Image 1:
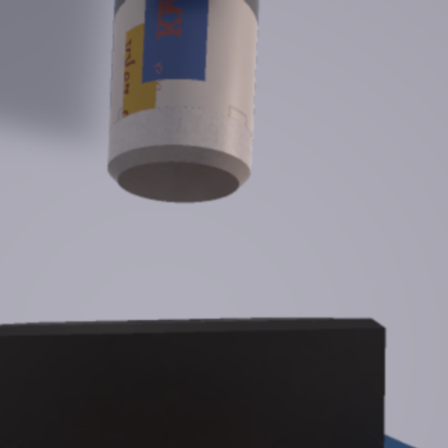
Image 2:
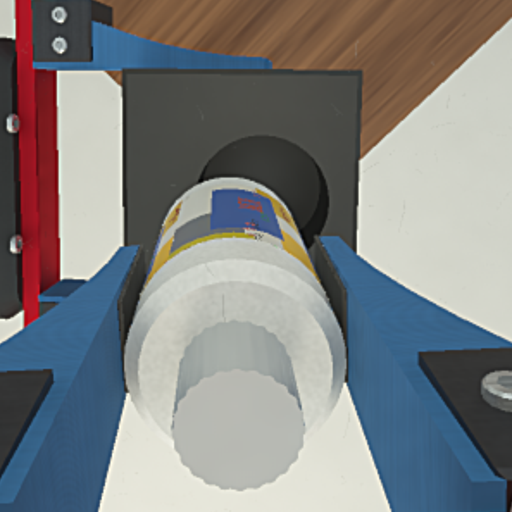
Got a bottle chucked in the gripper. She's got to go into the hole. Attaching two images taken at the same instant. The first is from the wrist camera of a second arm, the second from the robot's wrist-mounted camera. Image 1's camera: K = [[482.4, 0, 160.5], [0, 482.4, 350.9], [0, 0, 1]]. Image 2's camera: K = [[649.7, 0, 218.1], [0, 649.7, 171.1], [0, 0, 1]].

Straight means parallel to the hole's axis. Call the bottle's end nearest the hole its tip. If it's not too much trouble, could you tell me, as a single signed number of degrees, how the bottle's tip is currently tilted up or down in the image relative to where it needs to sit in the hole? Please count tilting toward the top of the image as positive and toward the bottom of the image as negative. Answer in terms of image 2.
+3.9°
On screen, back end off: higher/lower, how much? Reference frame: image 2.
Lower, 3.9°
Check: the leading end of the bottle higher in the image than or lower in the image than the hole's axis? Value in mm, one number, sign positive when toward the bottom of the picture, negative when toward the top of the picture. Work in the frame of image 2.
+3.8
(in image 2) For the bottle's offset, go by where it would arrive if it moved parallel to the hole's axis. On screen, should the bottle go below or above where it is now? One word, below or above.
above
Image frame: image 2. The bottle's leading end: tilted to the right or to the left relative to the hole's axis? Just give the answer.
Left
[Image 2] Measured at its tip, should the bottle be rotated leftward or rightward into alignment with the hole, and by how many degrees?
Rightward, 3.4°
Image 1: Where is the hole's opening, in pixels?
(160, 320)
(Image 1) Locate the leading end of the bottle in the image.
(178, 184)
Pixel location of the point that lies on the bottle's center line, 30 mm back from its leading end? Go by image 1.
(185, 28)
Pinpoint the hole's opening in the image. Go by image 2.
(261, 202)
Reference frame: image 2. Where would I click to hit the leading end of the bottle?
(228, 241)
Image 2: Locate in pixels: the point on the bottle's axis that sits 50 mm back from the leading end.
(234, 356)
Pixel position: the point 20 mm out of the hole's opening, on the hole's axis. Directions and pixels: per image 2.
(262, 217)
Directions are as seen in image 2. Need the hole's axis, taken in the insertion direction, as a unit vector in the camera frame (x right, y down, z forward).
[0.06, -0.12, 0.99]
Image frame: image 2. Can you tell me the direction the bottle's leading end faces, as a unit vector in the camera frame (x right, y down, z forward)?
[0.00, -0.18, 0.98]
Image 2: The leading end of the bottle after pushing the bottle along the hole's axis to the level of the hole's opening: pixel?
(233, 217)
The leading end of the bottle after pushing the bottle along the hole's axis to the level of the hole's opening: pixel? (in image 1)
(180, 320)
